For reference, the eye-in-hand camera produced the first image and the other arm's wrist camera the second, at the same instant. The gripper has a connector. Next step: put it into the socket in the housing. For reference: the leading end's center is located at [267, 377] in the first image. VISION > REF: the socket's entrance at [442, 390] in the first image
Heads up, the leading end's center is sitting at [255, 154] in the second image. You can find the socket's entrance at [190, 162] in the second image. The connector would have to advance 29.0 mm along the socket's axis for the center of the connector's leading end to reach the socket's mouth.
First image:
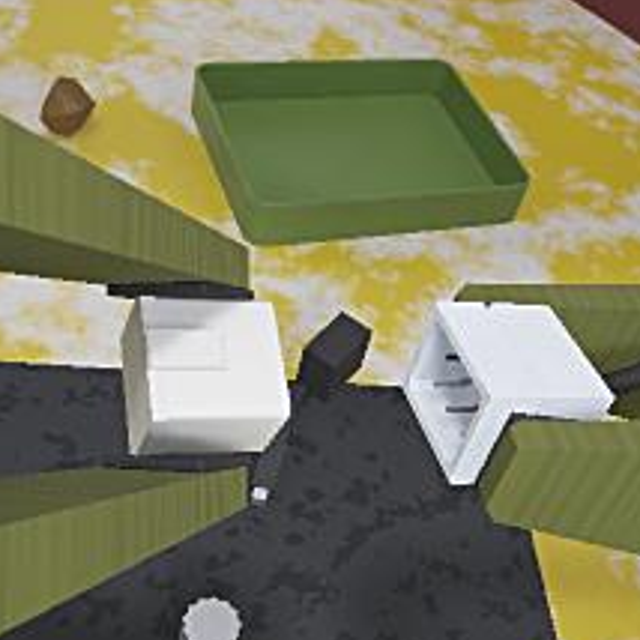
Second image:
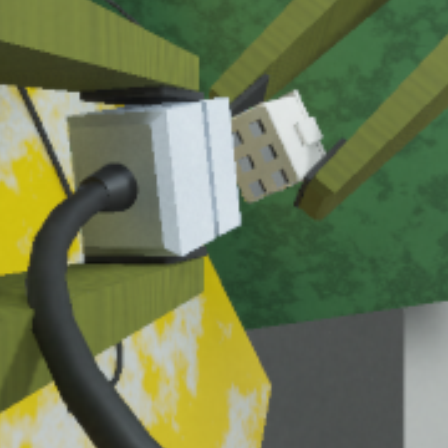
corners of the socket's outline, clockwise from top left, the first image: [436, 317], [483, 398], [449, 466], [407, 384]
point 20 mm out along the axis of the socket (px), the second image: [236, 147]
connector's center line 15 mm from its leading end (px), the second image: [281, 144]
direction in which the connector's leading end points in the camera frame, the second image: [-0.36, 0.15, -0.92]
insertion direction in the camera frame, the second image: [-0.36, 0.15, -0.92]
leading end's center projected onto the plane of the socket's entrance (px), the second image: [192, 177]
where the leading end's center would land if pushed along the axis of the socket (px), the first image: [436, 378]
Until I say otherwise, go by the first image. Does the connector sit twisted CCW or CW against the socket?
It sits twisted 21.2° CW.
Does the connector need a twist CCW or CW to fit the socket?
It needs a 21.2° twist CCW.
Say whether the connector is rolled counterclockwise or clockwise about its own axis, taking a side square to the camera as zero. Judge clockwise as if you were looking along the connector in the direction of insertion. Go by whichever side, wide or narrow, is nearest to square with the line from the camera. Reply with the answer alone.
counterclockwise
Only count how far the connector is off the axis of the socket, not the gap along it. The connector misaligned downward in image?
No
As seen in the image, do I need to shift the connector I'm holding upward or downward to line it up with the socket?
downward
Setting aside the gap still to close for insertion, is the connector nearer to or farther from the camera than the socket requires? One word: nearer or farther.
farther
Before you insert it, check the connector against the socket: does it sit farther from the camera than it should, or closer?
Farther
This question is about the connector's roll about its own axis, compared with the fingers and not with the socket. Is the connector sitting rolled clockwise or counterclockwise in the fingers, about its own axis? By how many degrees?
counterclockwise, 26.9°
